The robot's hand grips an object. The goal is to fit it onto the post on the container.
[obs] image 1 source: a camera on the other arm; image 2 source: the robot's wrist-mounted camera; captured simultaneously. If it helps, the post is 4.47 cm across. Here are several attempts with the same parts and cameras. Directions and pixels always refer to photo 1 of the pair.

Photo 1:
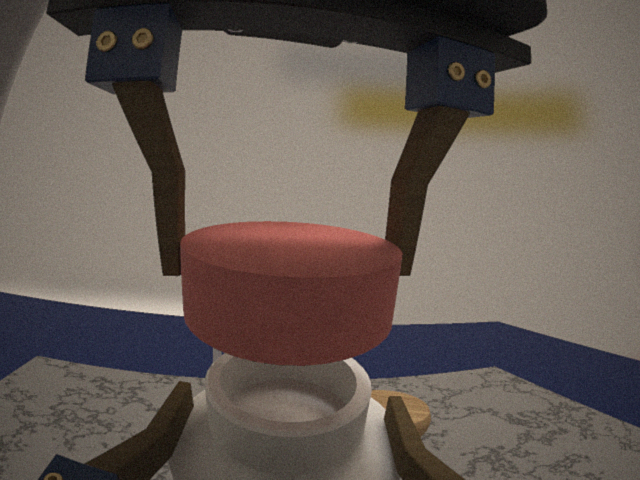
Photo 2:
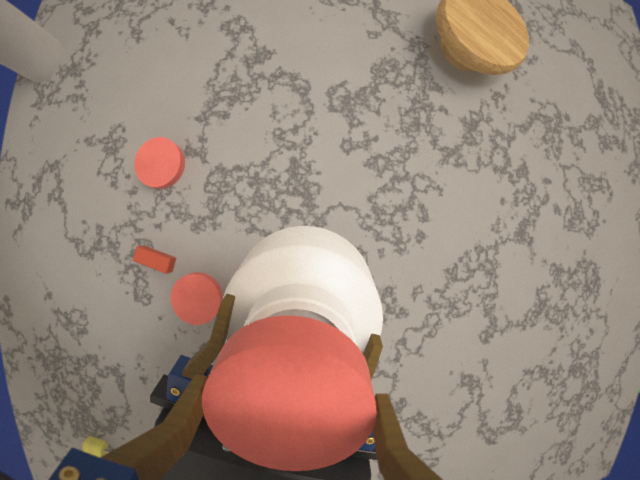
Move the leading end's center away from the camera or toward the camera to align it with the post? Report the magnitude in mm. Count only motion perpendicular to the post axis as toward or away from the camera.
0.4 mm toward
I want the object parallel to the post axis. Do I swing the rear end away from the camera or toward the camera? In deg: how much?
0°
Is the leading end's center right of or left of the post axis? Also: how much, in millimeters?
0.7 mm left
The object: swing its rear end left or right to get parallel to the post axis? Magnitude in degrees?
0°
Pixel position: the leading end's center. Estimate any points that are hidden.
(288, 309)
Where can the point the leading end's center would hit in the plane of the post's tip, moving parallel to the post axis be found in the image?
(285, 375)
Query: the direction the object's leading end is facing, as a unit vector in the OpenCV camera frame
[-0.07, 0.97, 0.22]

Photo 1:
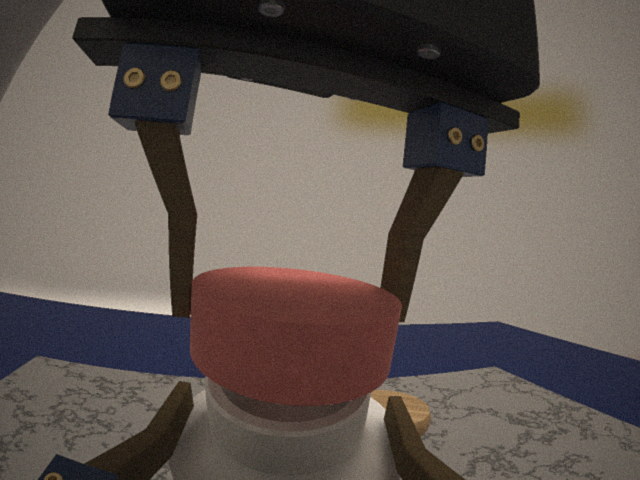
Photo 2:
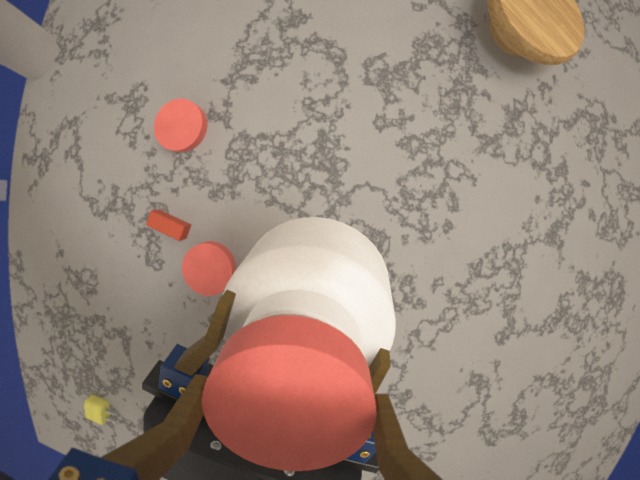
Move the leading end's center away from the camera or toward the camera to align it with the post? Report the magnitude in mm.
0.6 mm away
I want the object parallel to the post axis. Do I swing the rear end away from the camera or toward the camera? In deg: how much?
7° toward
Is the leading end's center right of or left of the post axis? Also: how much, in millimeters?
0.3 mm right
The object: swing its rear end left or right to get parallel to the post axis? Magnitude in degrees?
3° left
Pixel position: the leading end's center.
(290, 352)
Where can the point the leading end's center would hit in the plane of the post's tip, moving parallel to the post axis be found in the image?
(289, 378)
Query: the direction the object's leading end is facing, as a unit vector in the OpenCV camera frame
[-0.12, 0.99, 0.10]

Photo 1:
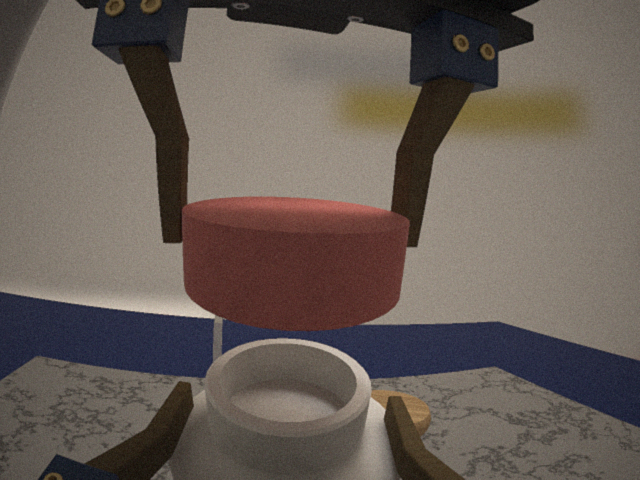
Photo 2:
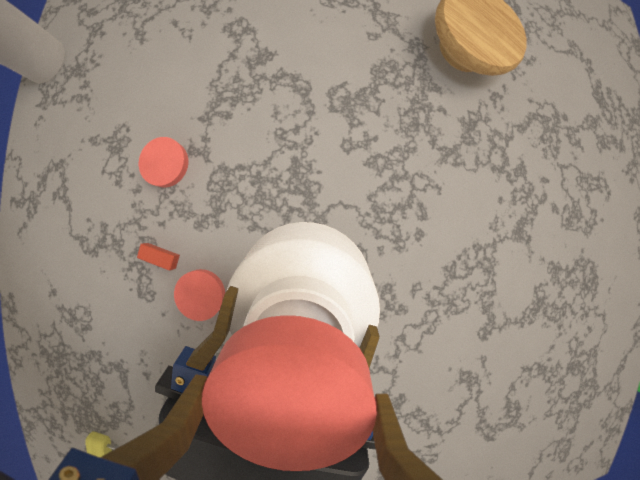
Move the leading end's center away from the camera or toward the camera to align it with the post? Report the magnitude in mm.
0.0 mm
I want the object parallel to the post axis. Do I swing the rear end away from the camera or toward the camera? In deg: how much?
0°
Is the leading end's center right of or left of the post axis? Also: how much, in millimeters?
0.0 mm
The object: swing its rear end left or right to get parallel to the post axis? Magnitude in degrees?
0°
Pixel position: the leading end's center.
(292, 281)
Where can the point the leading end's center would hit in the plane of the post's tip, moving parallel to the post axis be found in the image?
(288, 376)
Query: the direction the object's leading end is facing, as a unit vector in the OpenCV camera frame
[-0.07, 0.97, 0.22]

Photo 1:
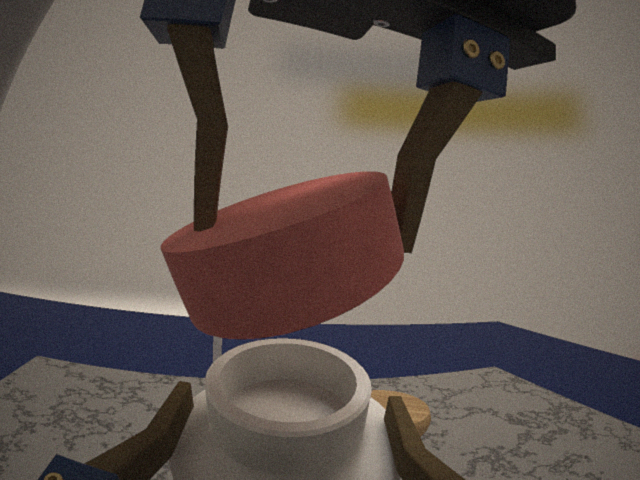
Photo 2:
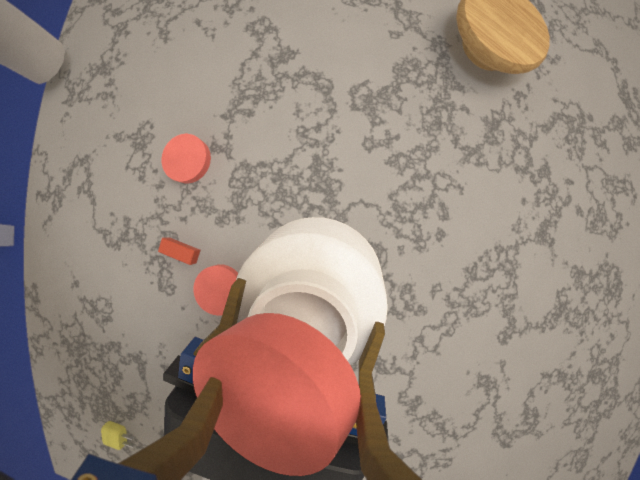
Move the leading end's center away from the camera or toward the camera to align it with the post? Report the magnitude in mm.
2.3 mm away
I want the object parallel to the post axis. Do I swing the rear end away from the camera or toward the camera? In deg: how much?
3° away
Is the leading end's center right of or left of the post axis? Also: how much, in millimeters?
0.3 mm right
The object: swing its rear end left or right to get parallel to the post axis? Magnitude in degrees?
20° right
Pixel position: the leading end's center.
(294, 275)
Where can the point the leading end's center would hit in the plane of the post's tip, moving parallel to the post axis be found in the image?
(289, 381)
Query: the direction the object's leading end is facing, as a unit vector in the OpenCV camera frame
[0.27, 0.92, 0.28]

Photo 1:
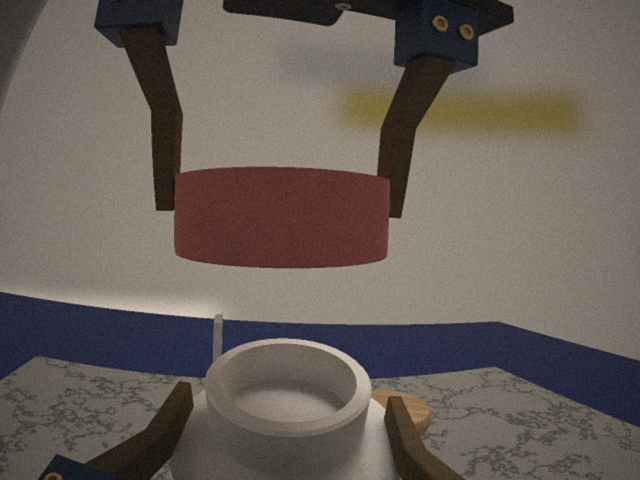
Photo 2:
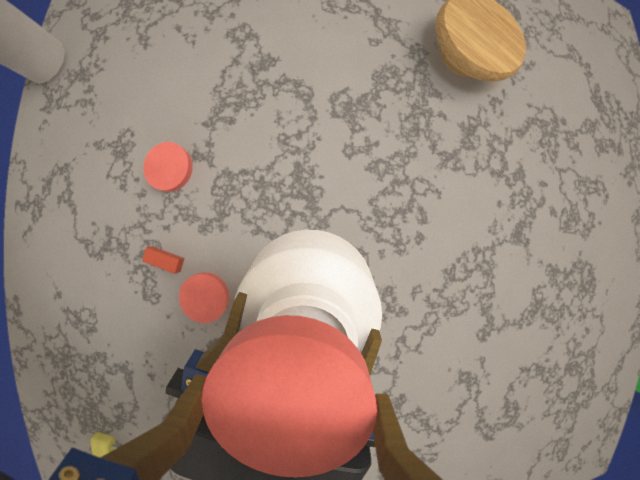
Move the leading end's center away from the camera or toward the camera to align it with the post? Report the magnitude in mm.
3.3 mm toward
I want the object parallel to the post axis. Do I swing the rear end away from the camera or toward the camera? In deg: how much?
8° toward
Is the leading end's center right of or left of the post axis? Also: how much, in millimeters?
3.1 mm left
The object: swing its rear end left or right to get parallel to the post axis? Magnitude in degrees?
2° right
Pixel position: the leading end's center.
(280, 251)
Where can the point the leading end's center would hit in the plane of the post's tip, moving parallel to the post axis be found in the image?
(277, 369)
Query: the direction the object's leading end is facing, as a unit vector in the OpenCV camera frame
[-0.03, 1.00, 0.08]

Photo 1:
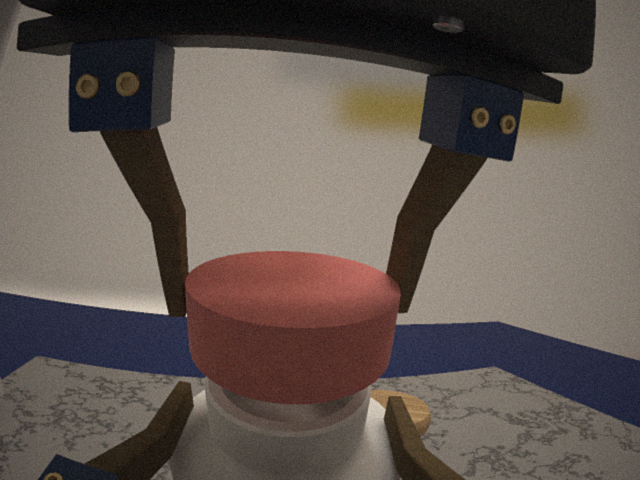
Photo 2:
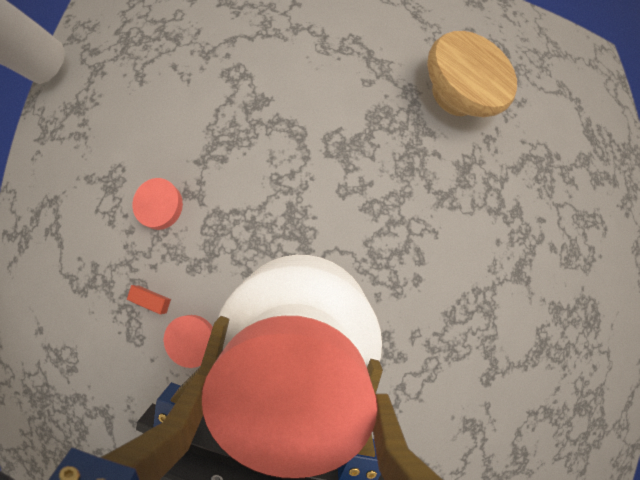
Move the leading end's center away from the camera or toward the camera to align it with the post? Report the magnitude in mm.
0.3 mm toward
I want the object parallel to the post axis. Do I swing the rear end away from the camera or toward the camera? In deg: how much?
0°
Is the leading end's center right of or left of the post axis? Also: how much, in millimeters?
0.2 mm right
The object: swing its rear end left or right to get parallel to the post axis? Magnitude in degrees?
0°
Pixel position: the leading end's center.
(290, 342)
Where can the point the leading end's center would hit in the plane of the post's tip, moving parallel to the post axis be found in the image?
(289, 376)
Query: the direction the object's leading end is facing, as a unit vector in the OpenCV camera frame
[-0.07, 0.97, 0.22]
